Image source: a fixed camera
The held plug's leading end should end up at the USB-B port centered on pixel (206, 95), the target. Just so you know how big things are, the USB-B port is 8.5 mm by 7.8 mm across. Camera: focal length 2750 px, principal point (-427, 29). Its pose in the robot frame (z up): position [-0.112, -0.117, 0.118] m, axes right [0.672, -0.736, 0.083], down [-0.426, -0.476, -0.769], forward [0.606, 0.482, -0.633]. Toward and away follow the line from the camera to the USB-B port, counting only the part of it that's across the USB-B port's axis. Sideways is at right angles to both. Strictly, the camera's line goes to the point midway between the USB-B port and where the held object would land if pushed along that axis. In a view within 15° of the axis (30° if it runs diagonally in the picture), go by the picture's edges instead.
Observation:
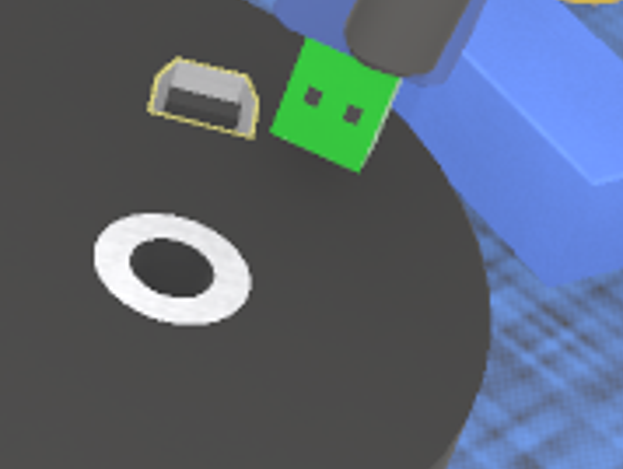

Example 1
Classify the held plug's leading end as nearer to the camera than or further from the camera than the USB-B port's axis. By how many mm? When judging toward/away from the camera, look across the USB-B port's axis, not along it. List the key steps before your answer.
Tip at (327, 130), USB-B port at (206, 95)
Gap along the axis ≈ 2.5 mm
Pushed straight in, it lands at (319, 152)
Its miss has a component of 20.2 px nearer to the camera
Scale that way ≈ 7.15 px/mm
Offset = 20.2 / 7.15 = 2.8 mm
Final answer: Nearer, 2.8 mm
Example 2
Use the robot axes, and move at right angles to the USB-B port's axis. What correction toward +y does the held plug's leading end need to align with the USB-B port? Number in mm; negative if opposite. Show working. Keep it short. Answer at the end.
Move to the right ≈ -10.6 mm, along [0.35, -0.94, 0.00]
Move further from the camera ≈ 2.8 mm, along [0.94, 0.35, 0.00]
y: -10.6 × -0.94 + 2.8 × 0.35 = 10.9 mm
Final answer: 10.9
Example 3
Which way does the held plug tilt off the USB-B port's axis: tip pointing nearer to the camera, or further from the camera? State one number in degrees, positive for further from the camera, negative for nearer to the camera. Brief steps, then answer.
If it were straight, the held plug would be seen about 52° from end-on
It's seen about 51° from end-on
Its back end leans 52 - 51 = 1° nearer to the camera, so its tip points further from the camera
Final answer: 1
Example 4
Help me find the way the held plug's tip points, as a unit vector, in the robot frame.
[0.01, 0.05, -1.00]
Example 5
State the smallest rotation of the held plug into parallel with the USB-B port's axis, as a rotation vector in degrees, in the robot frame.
[-3, 0, 0]
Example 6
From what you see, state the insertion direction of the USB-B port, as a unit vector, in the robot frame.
[0.00, 0.00, -1.00]
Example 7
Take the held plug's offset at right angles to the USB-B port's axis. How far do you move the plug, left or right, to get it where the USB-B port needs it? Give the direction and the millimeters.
10.6 mm left
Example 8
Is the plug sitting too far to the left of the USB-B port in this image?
No
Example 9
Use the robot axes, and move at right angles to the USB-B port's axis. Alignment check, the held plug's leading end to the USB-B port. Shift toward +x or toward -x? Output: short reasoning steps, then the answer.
Move to the right ≈ -10.6 mm, along [0.35, -0.94, 0.00]
Move further from the camera ≈ 2.8 mm, along [0.94, 0.35, 0.00]
x: -10.6 × 0.35 + 2.8 × 0.94 = -1.1 mm
Final answer: -x
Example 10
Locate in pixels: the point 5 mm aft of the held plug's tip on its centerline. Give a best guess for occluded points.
(344, 88)
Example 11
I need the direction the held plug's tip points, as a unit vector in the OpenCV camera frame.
[-0.11, 0.74, 0.66]
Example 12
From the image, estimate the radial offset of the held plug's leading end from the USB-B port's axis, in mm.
10.9 mm
